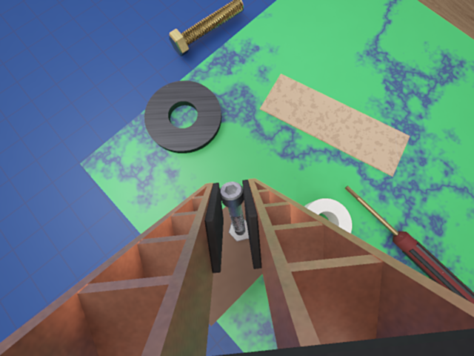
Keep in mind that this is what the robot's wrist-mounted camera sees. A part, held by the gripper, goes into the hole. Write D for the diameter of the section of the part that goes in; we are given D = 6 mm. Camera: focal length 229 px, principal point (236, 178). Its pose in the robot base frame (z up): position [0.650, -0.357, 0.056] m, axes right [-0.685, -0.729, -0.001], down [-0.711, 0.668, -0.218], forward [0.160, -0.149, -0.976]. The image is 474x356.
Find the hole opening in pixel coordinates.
(240, 229)
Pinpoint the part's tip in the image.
(239, 226)
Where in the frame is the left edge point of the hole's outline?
(234, 229)
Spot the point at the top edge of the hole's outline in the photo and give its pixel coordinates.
(240, 224)
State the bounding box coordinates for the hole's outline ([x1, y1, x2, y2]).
[234, 224, 245, 235]
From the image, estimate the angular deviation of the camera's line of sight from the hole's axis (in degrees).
1
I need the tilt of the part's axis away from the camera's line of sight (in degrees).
31
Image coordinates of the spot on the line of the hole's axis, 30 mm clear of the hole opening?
(240, 230)
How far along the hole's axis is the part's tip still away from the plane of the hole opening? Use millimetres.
Hard to tell when looking along the axis: probably 9 to 23 mm. A side view would help.
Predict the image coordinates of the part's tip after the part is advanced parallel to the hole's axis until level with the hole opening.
(238, 226)
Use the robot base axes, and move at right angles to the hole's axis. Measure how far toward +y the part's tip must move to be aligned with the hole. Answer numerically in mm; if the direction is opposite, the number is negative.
1
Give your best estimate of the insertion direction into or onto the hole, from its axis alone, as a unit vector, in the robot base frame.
[0.00, 0.00, -1.00]
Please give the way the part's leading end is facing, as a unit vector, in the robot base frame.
[-0.44, 0.25, -0.86]
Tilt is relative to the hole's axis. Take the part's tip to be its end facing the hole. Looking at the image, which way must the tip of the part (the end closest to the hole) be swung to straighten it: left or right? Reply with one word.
left
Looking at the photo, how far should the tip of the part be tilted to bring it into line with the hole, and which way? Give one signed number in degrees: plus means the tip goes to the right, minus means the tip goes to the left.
-7°
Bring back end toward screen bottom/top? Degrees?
Toward screen bottom, 29°
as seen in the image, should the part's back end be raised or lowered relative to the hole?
it should be lowered.
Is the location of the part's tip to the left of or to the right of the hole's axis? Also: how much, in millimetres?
1 mm left
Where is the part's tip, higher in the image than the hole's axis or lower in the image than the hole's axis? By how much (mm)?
2 mm higher
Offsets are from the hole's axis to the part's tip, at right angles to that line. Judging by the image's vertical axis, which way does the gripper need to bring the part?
Down
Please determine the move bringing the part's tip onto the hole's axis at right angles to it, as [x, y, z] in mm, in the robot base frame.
[-1.6, 0.6, 0.0]
